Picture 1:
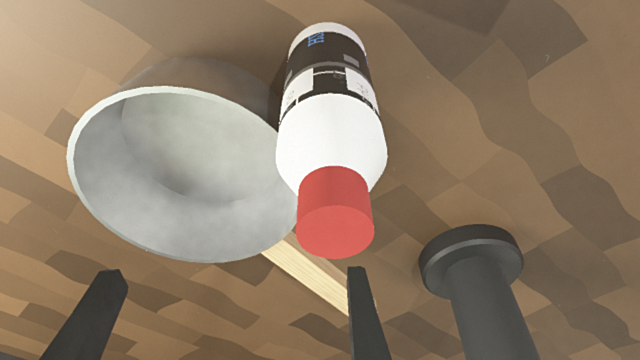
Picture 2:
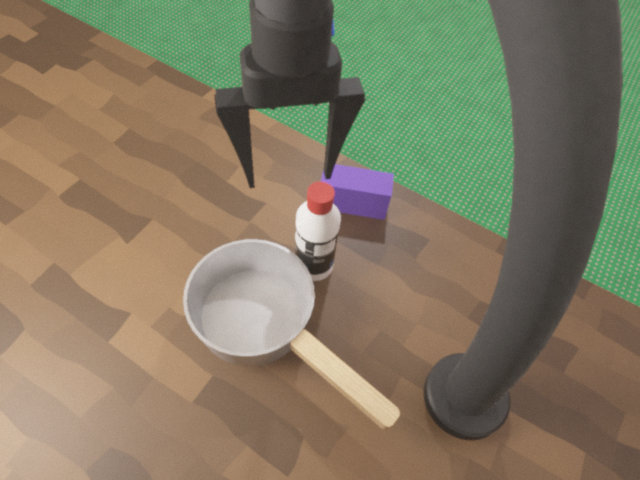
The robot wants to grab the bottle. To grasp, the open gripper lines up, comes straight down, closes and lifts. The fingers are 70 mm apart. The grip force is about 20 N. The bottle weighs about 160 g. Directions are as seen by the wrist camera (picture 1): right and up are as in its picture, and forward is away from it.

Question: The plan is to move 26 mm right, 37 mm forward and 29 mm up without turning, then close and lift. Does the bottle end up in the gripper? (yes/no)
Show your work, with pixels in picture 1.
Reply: Open fingertips: (231, 184) and (404, 182)
Their height above the table: 119 mm
Way in: clear.
The fingers overlap it by 26 mm from their tips.
Width at the pads: 31 mm
Once gripped, the pads press on it about 15° from head-on.
Weight: about 160 g
Center of mass: (329, 112), 1 mm horizontally from the middle of where it's gripped
The pads can hold that.
Answer: yes
